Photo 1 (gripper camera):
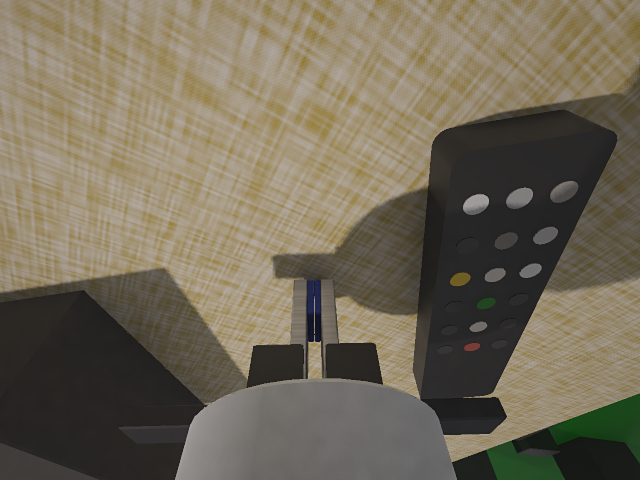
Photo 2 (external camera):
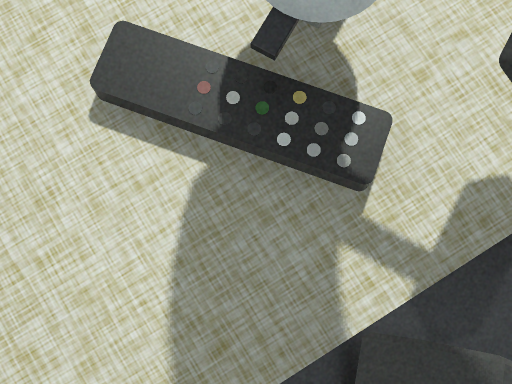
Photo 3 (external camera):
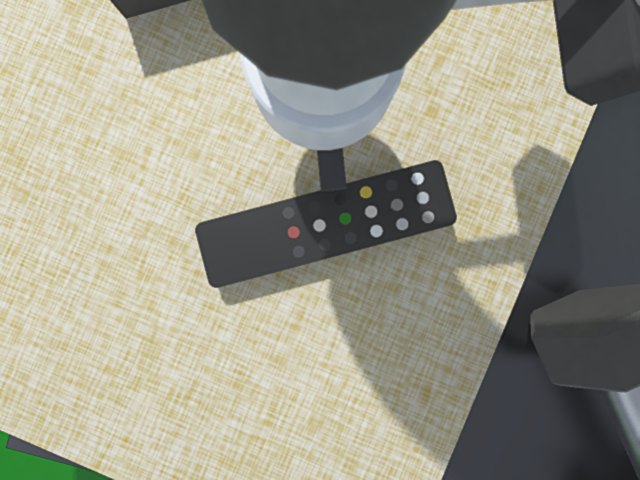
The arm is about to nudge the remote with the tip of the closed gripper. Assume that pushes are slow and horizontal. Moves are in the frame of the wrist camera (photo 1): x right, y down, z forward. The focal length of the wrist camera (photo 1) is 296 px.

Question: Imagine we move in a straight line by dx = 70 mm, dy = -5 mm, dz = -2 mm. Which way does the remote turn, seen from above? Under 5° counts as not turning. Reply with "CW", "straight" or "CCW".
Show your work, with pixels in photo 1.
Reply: The push goes from [314, 294] to [479, 284].
In photo 1, it goes mostly right.
The center of mass is at [471, 305]. Projected to the push's height, it's at [468, 299].
The push's line passes above the center of mass.
Pushing right, above the center of mass, turns it clockwise.
Answer: CW
